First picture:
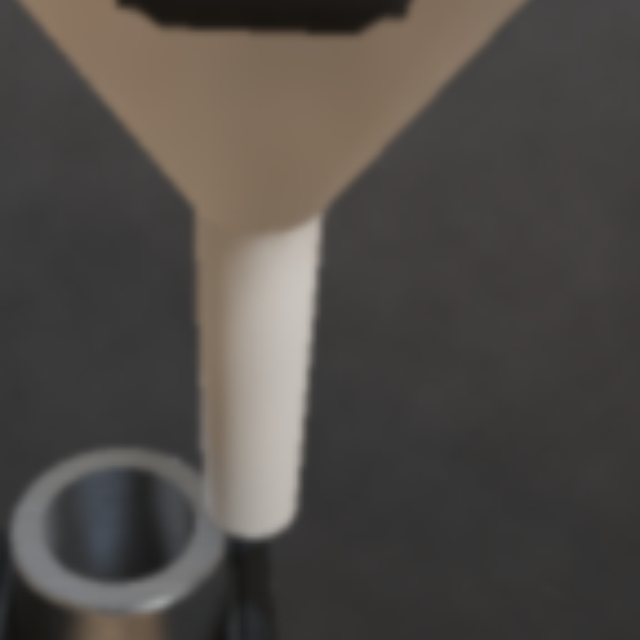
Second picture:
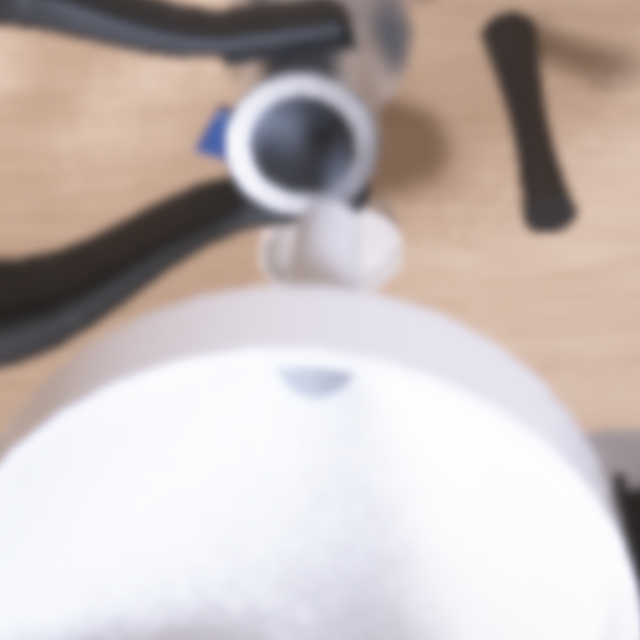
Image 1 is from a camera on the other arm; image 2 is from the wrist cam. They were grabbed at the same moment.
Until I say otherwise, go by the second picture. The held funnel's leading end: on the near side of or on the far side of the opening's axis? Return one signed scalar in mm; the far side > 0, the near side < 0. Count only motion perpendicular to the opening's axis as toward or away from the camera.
11.6
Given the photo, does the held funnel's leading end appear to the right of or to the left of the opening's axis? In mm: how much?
4.7 mm right
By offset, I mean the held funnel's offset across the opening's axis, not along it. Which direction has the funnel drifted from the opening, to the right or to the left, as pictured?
It has drifted to the right.
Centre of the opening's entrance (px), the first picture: [118, 521]
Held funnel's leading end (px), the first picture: [250, 502]
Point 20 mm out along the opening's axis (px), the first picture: [113, 344]
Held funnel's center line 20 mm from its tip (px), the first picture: [254, 327]
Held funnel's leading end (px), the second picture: [327, 229]
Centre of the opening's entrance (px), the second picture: [301, 145]
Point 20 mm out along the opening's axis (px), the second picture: [291, 212]
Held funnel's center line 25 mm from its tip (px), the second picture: [318, 327]
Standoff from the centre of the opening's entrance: 0.2 mm
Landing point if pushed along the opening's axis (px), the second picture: [327, 229]
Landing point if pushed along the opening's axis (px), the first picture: [250, 503]
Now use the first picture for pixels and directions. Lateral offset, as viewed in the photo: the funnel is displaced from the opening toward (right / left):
Right
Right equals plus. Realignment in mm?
-12.3 mm
